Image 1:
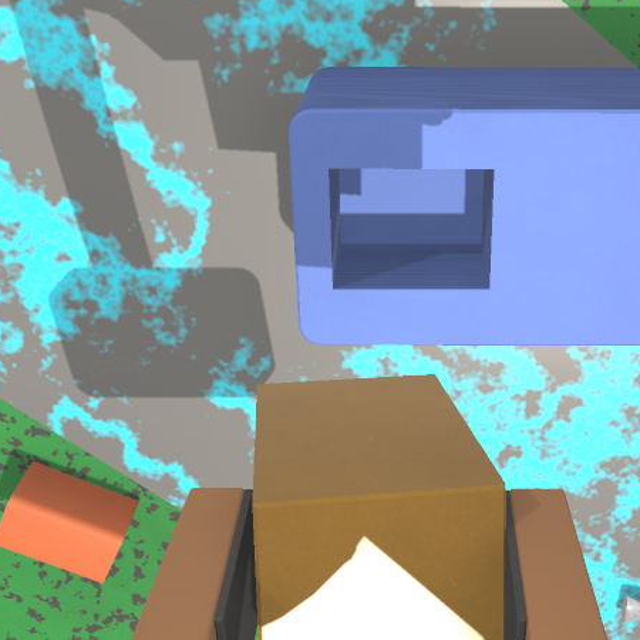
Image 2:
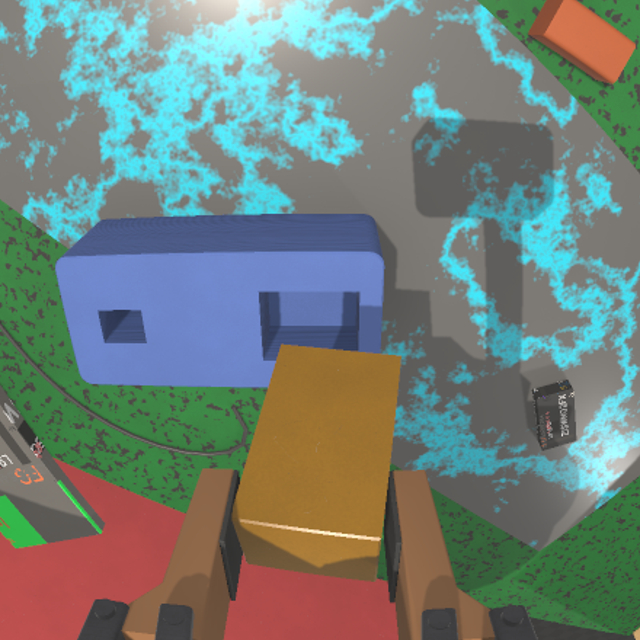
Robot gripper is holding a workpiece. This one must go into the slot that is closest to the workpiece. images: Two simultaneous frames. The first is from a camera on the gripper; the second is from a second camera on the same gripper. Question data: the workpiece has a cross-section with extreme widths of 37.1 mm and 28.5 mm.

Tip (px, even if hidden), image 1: (348, 443)
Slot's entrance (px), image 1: (411, 230)
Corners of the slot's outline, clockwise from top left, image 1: (328, 168), (494, 169), (489, 289), (332, 289)
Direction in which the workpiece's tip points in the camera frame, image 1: [-0.15, -0.15, 0.98]
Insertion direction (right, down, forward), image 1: [0.00, -0.39, 0.92]
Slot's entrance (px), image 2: (309, 327)
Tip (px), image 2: (341, 379)
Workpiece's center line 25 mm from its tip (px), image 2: (329, 442)
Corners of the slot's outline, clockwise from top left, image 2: (258, 291), (359, 291), (358, 360), (263, 360)
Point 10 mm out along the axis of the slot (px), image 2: (308, 338)
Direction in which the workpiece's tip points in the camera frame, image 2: [0.15, -0.69, 0.71]
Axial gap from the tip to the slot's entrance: 71 mm
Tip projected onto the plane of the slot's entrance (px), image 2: (339, 286)
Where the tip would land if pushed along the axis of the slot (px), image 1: (364, 297)

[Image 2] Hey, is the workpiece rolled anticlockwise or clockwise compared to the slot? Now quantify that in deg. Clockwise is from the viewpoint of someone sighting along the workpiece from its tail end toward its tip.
0°

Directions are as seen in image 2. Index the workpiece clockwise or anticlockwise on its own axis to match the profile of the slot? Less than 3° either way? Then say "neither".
neither

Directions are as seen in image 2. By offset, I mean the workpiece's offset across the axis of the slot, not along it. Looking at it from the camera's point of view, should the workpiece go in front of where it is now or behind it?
behind

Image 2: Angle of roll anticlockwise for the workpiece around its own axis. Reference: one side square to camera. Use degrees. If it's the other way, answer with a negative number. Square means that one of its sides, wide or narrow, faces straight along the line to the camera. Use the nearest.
8

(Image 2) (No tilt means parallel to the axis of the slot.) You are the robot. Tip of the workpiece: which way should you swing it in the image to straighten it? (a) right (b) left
b

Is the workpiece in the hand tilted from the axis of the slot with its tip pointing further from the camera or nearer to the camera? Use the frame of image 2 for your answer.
Nearer

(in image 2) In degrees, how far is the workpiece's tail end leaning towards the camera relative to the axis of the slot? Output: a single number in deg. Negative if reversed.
-15

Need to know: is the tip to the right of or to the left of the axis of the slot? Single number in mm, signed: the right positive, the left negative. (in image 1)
-12

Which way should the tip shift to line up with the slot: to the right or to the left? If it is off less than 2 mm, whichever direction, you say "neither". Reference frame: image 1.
Right
